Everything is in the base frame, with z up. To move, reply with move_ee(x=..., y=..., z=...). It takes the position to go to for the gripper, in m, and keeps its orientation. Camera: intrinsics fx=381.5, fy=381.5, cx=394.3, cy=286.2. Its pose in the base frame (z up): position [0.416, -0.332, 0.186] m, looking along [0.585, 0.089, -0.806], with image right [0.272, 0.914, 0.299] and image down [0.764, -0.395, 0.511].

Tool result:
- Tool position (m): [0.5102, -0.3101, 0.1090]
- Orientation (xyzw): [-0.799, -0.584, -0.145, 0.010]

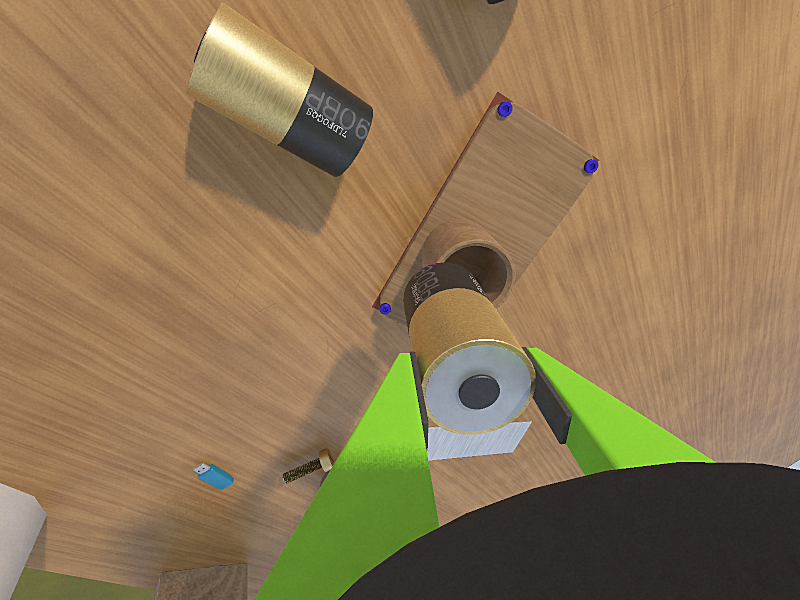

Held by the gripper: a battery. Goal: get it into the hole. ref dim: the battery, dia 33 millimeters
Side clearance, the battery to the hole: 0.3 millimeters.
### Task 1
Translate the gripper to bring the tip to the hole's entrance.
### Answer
move_ee(x=0.5196, y=-0.2895, z=0.0954)
